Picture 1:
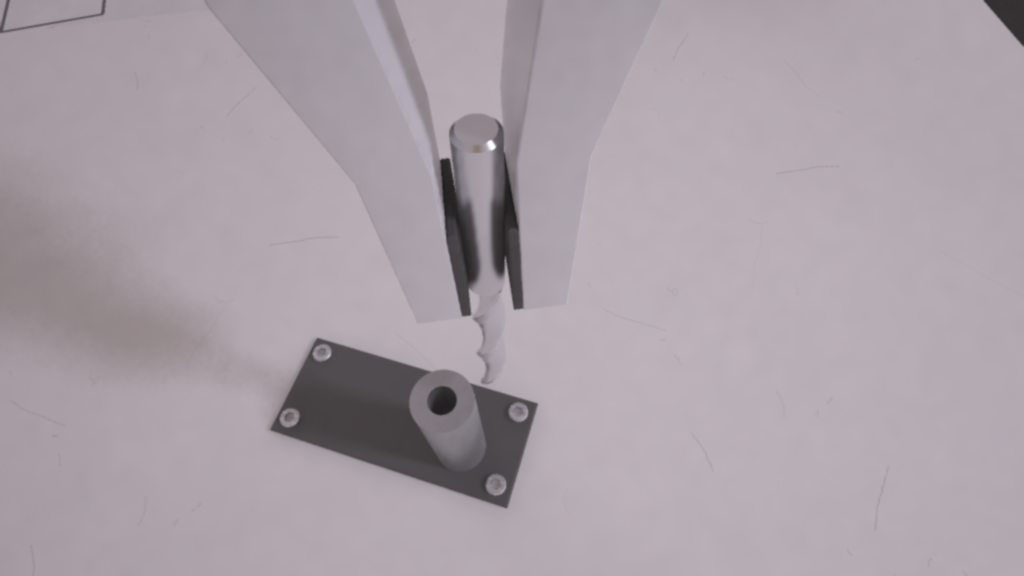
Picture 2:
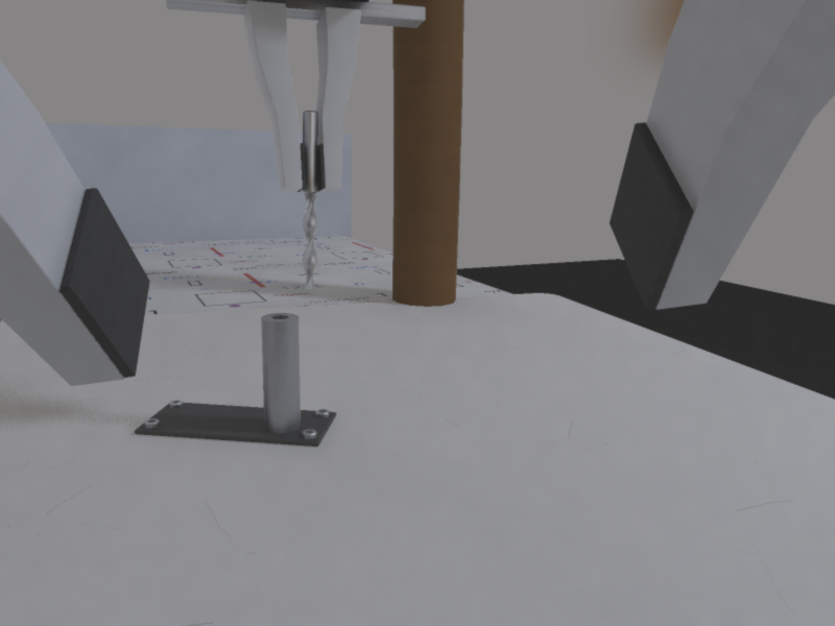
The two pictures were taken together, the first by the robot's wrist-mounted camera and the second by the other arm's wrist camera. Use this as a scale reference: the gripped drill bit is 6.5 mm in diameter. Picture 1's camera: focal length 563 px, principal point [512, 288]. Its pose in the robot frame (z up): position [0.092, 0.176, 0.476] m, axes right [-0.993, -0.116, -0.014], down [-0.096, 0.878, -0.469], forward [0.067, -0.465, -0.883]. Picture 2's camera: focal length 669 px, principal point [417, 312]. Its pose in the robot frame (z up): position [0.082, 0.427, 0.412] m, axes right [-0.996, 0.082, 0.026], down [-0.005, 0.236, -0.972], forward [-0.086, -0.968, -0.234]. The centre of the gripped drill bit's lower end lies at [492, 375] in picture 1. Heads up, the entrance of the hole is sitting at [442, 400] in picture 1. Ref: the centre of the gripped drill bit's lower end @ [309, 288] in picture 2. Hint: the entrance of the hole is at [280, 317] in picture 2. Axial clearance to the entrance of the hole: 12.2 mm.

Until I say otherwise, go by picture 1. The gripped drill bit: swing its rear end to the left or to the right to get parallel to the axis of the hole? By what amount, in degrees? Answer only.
2° left

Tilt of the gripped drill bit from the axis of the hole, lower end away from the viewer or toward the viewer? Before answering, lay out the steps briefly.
Lower end at [492, 375]
50 mm back along its center line: [484, 253]
If it were straight, that would be at [477, 266]
The difference has a component of 11.3 px away from the viewer
At about 5.58 px/mm, that's 11.3 / 5.58 = 2.0 mm
Its rear end leans asin(2.0 / 50) = 2° that way, so its lower end points toward the viewer
Answer: Toward

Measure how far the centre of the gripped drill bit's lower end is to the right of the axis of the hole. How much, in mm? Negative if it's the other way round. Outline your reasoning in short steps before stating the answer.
Lower end at [492, 375], hole at [442, 400]
Gap along the axis ≈ 12.2 mm
Pushed straight in, it lands at [494, 391]
Its miss has a component of 53.1 px to the right
Scale that way ≈ 4.03 px/mm
Offset = 53.1 / 4.03 = 13.2 mm
Answer: 13.2
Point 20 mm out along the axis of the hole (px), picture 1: [430, 373]
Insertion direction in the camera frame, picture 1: [0.01, 0.47, 0.88]
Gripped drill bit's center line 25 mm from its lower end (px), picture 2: [309, 231]
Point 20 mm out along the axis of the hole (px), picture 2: [279, 272]
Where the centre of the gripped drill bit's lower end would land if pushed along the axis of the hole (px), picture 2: [310, 315]

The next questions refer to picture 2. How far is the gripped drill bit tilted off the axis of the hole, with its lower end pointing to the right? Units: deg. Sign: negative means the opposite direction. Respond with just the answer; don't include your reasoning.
-1

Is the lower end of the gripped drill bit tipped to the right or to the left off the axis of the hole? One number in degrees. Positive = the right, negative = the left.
-1
